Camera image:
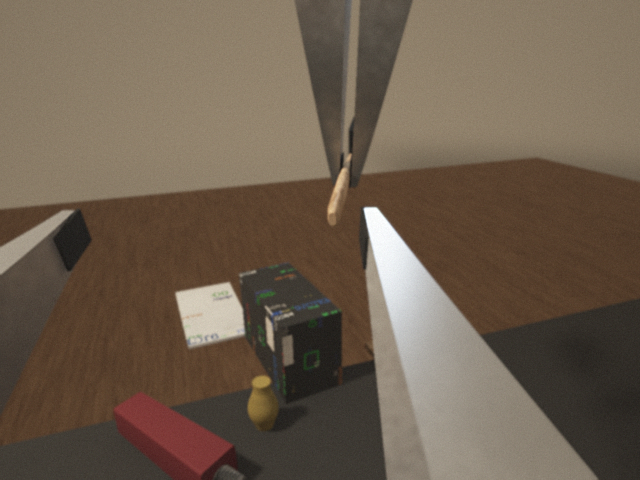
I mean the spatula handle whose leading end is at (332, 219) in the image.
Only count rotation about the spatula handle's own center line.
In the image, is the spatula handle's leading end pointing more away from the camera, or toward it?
Toward
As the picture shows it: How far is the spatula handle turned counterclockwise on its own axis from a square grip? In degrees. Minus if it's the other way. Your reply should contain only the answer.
4.3
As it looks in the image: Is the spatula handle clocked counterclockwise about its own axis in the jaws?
Yes
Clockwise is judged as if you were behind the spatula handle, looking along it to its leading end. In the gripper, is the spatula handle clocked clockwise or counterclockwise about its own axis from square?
Clockwise
